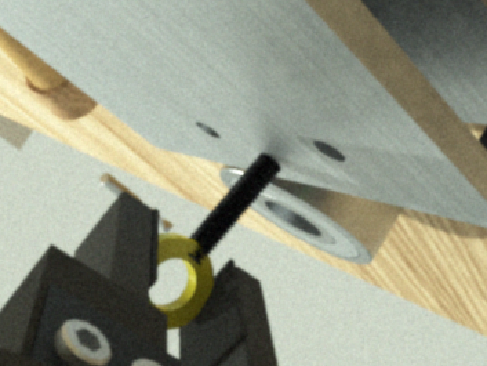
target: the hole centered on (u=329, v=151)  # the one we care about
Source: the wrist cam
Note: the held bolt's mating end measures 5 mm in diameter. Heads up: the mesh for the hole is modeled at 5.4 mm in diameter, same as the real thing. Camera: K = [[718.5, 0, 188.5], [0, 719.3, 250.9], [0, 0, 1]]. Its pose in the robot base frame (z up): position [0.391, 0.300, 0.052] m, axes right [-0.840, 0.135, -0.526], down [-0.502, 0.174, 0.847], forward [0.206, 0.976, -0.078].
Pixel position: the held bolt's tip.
(271, 161)

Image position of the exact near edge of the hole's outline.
(332, 146)

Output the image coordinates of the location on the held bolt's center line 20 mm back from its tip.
(199, 246)

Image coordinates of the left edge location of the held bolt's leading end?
(260, 152)

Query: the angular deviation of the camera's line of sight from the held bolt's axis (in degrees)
71.8 degrees

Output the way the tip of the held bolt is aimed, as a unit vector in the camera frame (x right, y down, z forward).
[0.64, -0.75, 0.15]

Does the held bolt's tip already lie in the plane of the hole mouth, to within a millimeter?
Yes

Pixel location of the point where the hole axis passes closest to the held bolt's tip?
(327, 154)

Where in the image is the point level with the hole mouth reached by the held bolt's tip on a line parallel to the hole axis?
(272, 158)

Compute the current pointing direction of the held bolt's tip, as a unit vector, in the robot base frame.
[-0.13, 0.10, -0.99]

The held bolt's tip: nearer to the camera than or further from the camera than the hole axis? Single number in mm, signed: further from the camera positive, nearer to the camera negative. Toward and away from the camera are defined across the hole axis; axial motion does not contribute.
21.3

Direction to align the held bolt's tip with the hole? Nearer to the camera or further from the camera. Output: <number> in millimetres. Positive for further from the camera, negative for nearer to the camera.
-21.3

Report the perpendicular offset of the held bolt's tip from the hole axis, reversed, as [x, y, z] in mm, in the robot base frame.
[-10.2, -20.0, 0.0]

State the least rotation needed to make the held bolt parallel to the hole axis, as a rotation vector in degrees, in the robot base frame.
[-6, -7, 0]

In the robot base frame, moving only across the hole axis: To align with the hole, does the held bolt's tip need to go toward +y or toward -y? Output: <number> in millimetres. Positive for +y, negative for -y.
-20.0

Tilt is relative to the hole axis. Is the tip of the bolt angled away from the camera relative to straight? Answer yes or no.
yes

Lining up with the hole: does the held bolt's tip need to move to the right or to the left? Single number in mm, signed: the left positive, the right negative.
-7.1

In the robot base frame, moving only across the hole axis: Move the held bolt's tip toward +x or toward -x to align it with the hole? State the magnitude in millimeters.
-x, 10.2 mm
